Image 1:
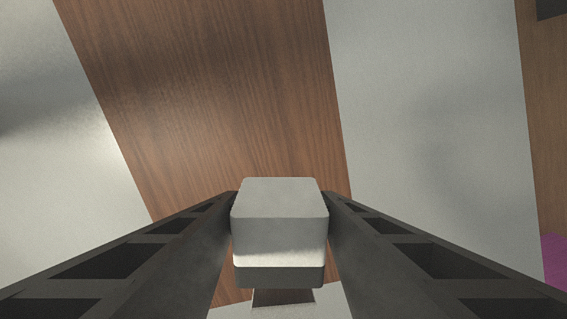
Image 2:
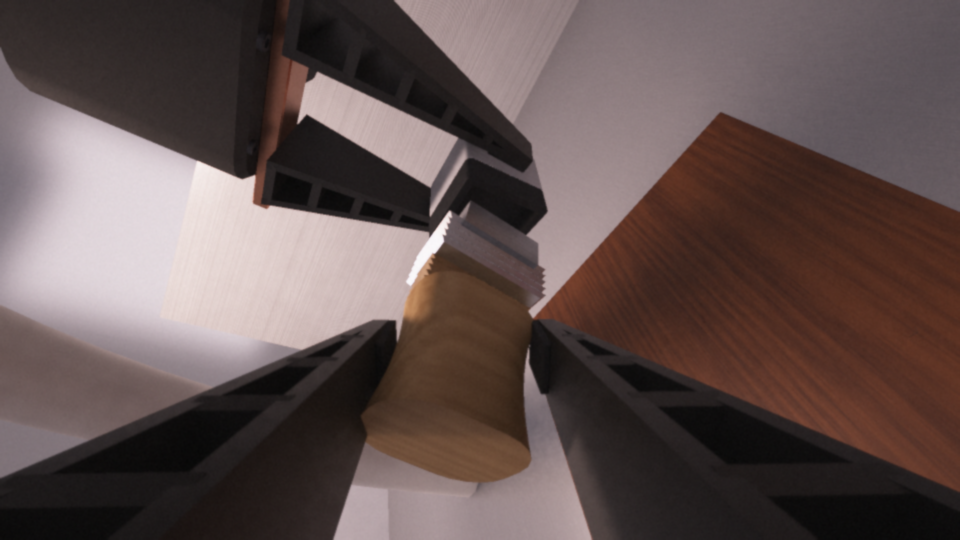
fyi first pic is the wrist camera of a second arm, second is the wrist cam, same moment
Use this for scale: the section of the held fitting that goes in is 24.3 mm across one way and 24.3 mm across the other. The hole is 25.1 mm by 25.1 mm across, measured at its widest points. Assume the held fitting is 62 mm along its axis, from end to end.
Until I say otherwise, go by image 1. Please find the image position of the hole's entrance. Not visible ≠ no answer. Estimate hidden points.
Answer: (279,255)
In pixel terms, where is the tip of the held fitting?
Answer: (282,284)
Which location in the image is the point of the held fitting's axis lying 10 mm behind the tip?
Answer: (283,307)
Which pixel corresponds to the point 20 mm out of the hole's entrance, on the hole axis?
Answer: (279,292)
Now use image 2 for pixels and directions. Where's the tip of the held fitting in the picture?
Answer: (483,246)
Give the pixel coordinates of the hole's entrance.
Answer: (486,225)
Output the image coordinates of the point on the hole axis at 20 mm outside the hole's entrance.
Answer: (491,270)
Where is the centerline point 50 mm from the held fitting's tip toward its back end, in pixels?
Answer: (454,387)
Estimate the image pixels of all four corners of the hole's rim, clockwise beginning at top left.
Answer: (472,185), (538,213), (498,257), (438,236)
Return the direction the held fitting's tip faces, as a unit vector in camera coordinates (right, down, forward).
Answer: [0.14, -0.64, 0.76]
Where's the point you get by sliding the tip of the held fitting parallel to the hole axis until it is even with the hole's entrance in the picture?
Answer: (481,220)
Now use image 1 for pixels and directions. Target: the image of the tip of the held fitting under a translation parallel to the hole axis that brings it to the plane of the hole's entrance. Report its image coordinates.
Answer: (282,261)
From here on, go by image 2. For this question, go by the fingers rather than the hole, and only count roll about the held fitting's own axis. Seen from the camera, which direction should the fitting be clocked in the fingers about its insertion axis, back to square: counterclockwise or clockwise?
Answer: counterclockwise
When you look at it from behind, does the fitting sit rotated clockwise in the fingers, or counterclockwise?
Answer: clockwise
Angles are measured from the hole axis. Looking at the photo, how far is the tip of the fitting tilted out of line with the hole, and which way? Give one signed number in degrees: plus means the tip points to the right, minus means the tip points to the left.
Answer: 9.8°
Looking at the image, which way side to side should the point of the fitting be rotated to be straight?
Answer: Left
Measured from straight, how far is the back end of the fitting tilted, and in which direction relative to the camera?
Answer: 11.7°, toward the camera
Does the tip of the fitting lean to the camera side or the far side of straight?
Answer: It leans to the far side, by 11.7°.
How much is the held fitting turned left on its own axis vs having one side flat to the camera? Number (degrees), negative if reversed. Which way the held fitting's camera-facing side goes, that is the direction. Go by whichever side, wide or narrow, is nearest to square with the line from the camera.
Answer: -23.9
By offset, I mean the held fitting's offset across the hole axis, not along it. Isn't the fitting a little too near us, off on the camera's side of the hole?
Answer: Yes
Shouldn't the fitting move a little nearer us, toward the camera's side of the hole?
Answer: No
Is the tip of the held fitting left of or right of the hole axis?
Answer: left
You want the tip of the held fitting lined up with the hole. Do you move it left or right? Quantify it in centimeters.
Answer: right, 0.2 cm
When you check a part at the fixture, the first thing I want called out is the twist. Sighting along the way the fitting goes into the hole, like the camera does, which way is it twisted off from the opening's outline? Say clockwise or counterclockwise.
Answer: clockwise
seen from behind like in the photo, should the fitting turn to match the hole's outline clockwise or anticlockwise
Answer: anticlockwise
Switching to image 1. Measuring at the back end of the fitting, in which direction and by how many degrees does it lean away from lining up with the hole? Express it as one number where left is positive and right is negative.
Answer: -4.0°
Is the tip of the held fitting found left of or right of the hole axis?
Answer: right
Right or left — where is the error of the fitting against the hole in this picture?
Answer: Right
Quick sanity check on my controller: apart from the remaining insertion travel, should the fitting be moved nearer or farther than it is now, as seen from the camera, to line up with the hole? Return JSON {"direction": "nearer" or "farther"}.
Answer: {"direction": "farther"}
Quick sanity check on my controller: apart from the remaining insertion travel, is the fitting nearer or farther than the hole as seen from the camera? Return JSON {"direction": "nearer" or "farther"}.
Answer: {"direction": "nearer"}
